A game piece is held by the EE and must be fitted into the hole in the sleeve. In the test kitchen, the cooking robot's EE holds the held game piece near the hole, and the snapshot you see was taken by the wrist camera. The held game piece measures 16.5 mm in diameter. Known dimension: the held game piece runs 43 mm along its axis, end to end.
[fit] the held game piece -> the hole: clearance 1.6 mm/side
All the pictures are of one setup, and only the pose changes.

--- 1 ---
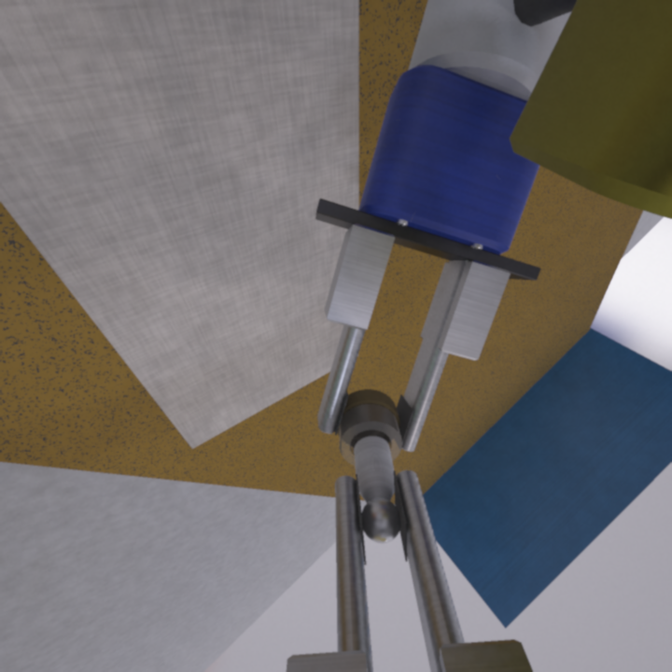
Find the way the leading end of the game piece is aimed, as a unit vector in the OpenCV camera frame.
[0.00, -0.43, 0.90]

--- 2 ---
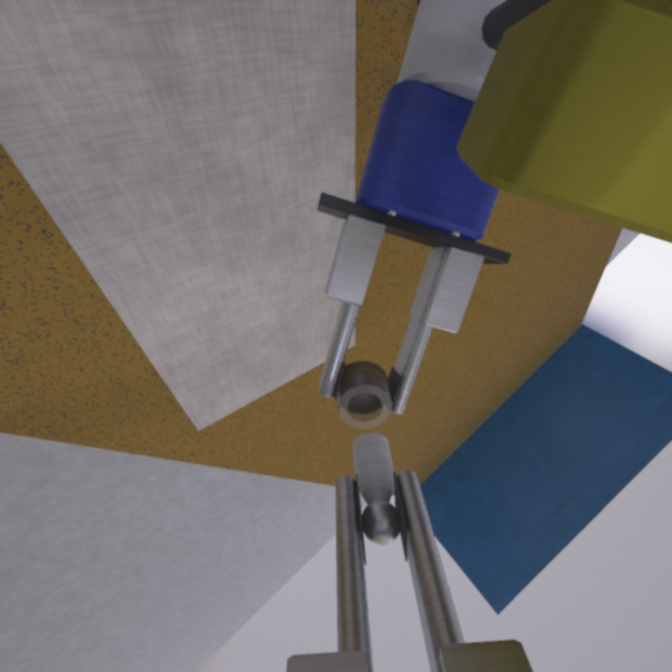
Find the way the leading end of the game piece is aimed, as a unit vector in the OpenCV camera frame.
[-0.02, -0.54, 0.84]

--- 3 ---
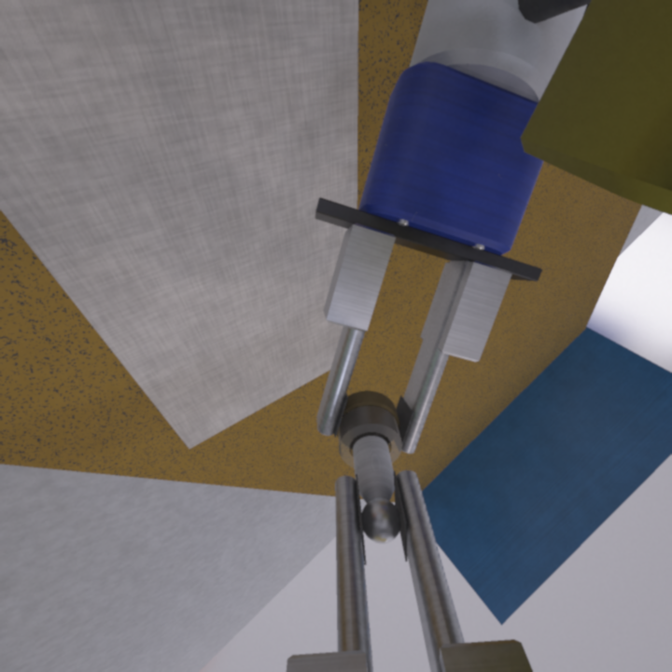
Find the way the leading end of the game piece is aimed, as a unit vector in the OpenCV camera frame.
[-0.01, -0.44, 0.90]
